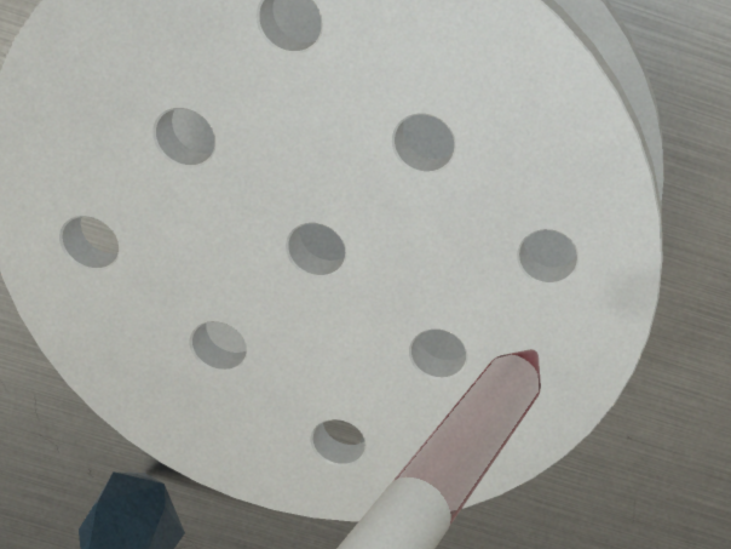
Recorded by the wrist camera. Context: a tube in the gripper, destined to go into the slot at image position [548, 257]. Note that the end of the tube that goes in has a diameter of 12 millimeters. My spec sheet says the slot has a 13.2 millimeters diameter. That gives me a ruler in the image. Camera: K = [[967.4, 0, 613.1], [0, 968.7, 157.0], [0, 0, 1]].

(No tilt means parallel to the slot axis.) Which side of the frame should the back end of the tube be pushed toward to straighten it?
Right

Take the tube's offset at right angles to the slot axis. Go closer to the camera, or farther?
Closer.

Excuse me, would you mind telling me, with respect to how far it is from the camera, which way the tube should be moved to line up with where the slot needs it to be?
Nearer the camera
